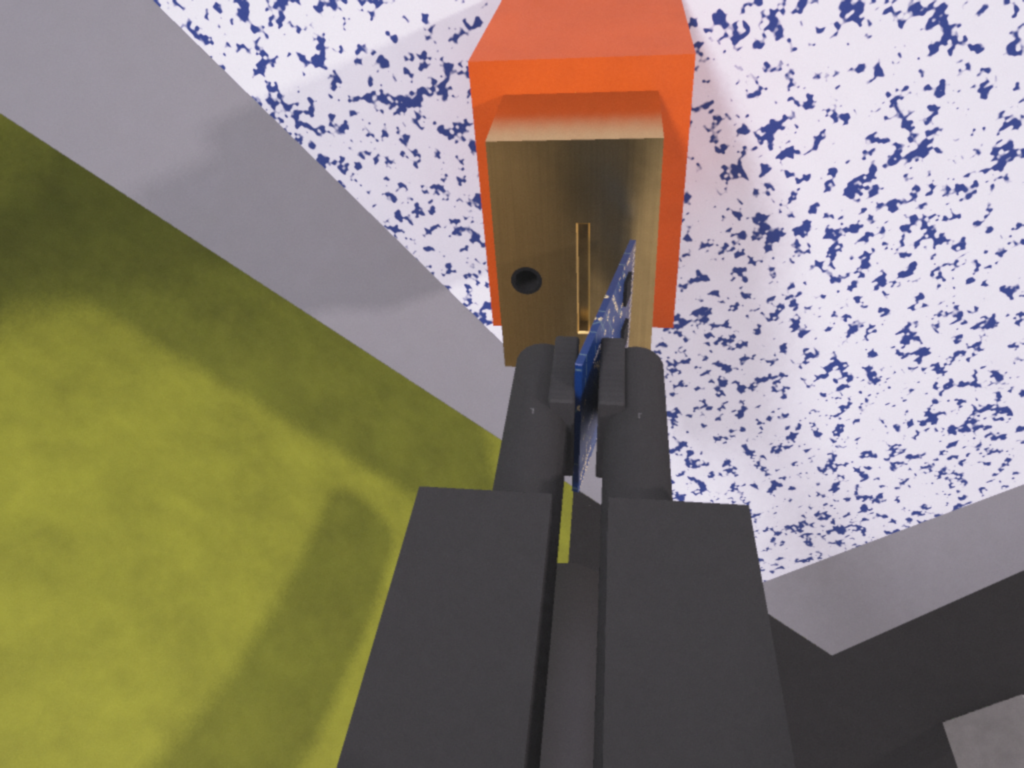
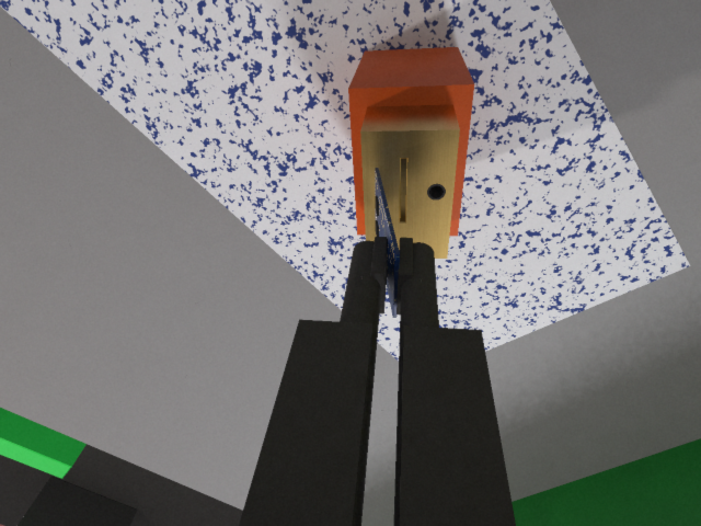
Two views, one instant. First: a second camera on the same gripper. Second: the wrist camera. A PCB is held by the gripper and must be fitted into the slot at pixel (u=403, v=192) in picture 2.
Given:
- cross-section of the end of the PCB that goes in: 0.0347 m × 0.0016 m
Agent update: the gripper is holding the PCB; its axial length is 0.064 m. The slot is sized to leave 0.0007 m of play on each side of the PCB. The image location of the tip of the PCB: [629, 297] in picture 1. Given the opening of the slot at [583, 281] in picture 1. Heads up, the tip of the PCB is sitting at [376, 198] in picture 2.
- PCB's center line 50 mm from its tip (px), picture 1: [590, 395]
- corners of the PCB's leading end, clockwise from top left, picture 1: [630, 239], [636, 239], [628, 349], [622, 349]
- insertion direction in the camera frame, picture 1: [0.11, -0.62, 0.78]
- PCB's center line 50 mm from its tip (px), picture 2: [390, 264]
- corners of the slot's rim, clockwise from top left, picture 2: [400, 158], [406, 158], [405, 222], [400, 222]
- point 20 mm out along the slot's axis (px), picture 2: [402, 211]
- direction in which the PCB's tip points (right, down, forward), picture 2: [-0.07, -0.66, 0.75]
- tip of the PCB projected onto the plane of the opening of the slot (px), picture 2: [377, 191]
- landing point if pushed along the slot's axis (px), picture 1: [629, 282]

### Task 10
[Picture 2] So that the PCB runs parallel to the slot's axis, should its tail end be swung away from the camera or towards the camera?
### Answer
towards

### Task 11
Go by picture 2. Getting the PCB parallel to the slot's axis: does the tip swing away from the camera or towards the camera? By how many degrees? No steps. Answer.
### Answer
away, 4°

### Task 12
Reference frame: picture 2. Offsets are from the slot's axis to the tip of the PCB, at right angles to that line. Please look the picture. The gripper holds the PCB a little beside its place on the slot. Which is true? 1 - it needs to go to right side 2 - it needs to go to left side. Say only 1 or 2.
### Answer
1

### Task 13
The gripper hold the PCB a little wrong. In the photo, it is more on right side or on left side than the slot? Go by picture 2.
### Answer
Left side

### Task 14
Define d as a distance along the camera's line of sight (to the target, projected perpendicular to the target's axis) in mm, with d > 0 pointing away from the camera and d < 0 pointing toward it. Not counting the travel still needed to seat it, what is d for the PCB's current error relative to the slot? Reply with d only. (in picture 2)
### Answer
0.6

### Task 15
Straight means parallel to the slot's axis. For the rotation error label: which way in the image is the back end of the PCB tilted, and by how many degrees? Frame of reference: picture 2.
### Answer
Right, 11°

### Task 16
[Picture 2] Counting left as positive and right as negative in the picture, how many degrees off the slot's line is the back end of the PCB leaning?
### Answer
-11°
